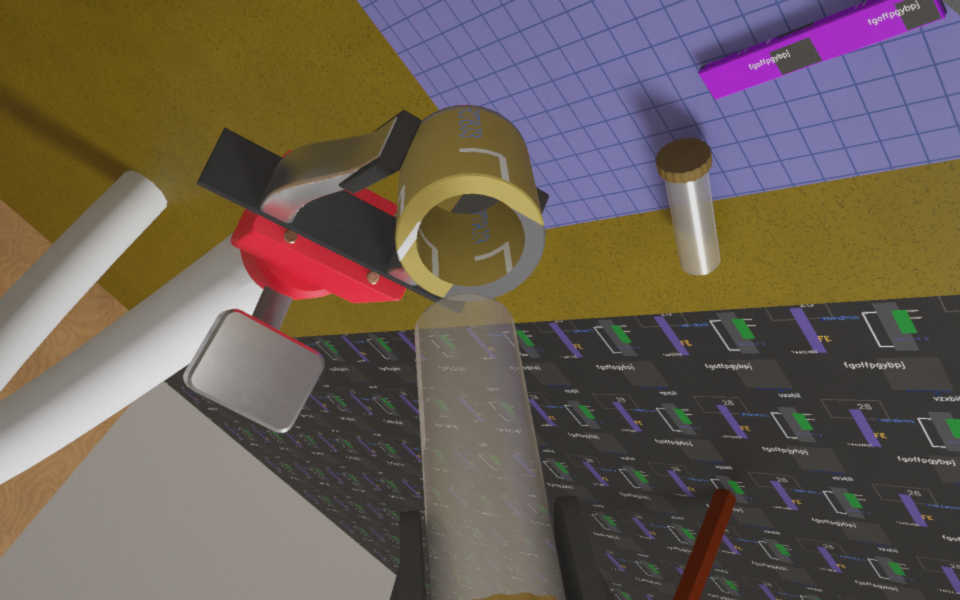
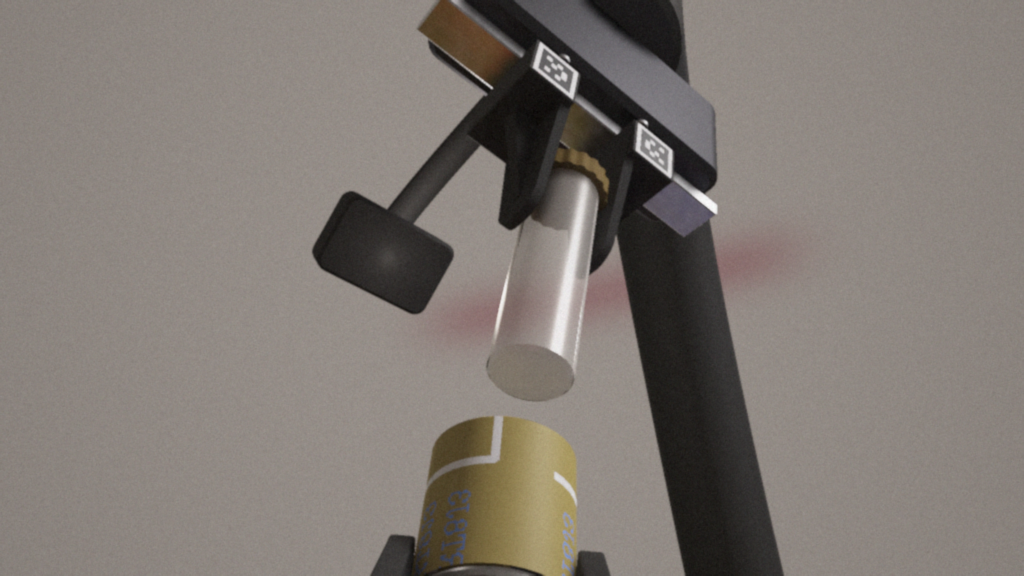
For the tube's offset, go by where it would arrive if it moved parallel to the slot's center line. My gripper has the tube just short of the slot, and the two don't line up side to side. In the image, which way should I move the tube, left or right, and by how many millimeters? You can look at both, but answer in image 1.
Right, 2.5 mm
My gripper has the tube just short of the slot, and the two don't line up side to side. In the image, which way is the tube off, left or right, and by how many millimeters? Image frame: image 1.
Left, 2.5 mm
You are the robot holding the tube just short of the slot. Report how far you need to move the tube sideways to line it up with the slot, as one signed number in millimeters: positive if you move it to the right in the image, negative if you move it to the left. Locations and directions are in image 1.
+2.5 mm
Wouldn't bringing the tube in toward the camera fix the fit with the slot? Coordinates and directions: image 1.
Yes
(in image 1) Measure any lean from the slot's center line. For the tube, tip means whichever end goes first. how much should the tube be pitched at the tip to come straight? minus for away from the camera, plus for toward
-6°
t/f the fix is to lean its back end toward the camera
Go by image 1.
true
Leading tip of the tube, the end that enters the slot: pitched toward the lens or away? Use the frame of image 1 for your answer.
Toward the lens
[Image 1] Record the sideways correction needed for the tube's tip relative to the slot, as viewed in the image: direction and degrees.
Right, 3°
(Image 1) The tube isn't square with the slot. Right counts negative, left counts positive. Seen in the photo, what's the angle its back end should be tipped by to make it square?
3°
